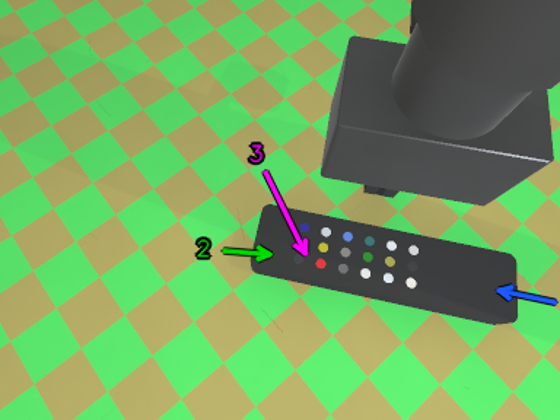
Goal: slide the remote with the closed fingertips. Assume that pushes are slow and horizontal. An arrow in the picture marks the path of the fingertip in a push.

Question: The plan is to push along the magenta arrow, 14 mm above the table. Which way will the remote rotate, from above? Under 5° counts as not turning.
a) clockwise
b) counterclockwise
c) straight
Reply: b
